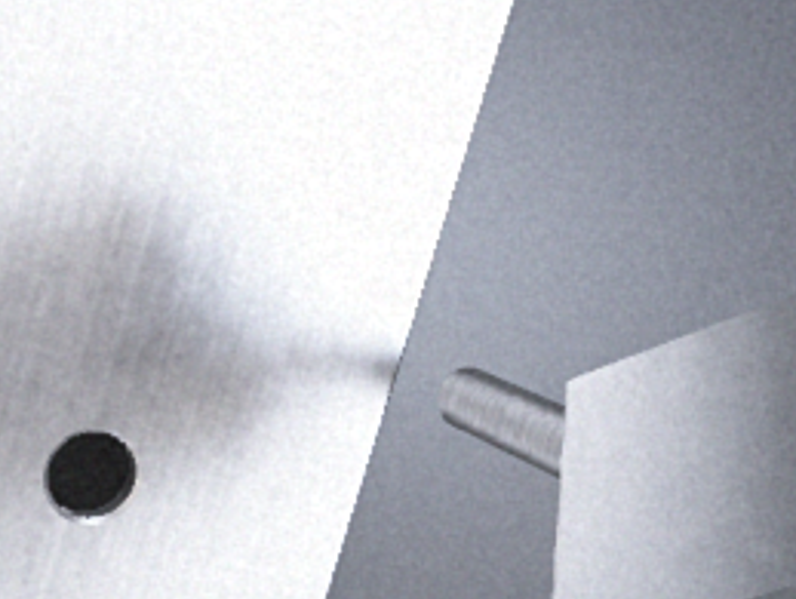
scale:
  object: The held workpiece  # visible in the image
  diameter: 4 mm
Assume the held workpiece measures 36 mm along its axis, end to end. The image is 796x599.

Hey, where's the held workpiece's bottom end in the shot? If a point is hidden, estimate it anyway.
[465, 397]
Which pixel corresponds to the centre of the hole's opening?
[94, 476]
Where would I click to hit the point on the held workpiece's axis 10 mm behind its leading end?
[550, 436]
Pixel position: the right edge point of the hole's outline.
[138, 469]
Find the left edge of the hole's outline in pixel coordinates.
[48, 484]
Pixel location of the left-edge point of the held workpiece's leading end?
[438, 402]
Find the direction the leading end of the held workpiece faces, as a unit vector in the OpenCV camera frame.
[-0.54, -0.28, 0.79]
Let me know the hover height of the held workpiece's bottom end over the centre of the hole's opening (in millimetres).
4
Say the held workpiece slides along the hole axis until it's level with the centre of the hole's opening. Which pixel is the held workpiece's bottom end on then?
[438, 384]
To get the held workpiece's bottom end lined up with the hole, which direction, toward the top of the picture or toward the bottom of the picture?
Down
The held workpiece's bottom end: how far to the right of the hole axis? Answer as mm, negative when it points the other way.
23
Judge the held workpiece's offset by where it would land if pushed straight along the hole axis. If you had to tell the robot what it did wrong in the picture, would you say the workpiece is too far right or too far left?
I'd say it's too far right.
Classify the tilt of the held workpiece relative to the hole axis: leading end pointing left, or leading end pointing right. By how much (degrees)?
1° left
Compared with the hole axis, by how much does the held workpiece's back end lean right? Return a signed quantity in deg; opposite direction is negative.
1
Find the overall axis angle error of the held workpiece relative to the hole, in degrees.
1
